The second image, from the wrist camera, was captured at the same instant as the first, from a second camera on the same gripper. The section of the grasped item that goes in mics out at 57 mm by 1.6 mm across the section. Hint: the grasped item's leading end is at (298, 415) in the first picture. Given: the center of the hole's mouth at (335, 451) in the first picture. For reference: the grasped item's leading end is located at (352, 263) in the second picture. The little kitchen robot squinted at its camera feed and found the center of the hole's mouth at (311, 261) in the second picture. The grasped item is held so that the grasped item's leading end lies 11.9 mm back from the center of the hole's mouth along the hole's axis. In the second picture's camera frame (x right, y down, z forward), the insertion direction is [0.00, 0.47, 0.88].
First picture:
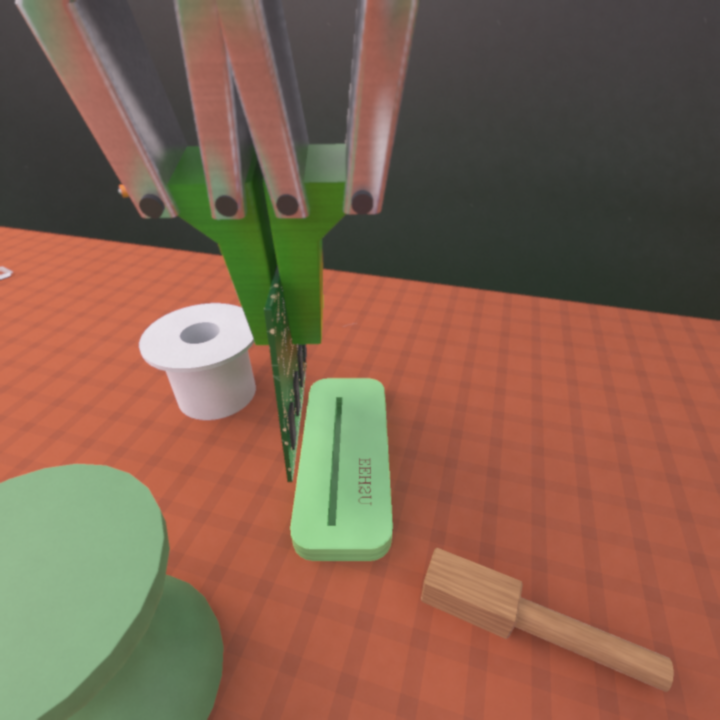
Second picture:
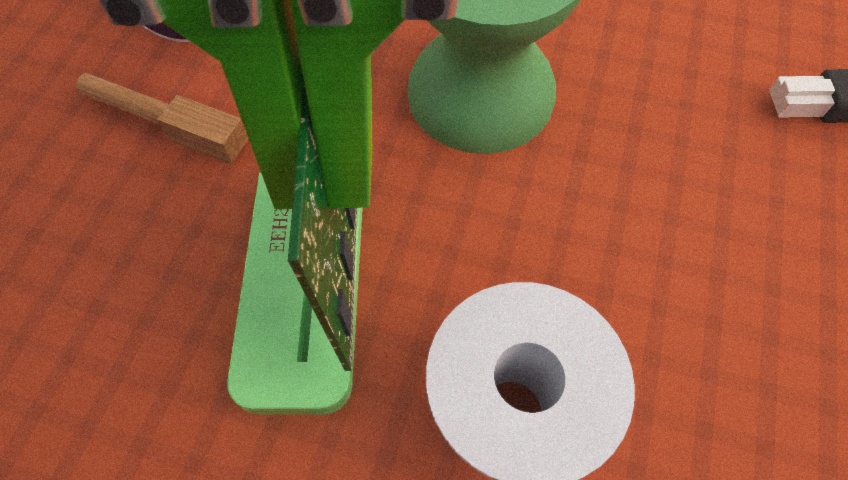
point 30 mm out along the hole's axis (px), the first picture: (331, 389)
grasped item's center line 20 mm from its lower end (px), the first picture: (294, 371)
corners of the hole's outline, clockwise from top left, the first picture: (336, 396), (342, 396), (335, 525), (326, 525)
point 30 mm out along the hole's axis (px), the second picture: (291, 205)
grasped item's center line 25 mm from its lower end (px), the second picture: (337, 215)
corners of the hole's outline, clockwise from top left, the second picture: (315, 175), (324, 175), (307, 362), (296, 361)
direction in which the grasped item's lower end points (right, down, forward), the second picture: [0.03, 0.47, 0.88]
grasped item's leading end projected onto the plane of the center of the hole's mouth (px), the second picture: (356, 282)
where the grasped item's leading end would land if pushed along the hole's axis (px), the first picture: (301, 438)

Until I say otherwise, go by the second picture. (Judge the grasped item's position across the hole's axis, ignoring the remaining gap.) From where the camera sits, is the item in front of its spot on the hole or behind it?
in front

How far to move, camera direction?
10.4 mm away from the camera.

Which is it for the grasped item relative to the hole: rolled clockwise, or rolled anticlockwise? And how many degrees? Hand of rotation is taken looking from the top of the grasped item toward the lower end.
anticlockwise, 1°

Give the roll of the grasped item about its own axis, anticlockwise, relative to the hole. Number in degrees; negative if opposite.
1

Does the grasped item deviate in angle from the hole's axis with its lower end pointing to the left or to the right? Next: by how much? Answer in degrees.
right, 2°

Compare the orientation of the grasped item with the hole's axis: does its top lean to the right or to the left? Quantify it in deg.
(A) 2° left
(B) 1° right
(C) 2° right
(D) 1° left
A

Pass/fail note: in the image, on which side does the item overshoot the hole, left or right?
Right

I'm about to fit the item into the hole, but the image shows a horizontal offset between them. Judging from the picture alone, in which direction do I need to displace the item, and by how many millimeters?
Left, 10.1 mm.
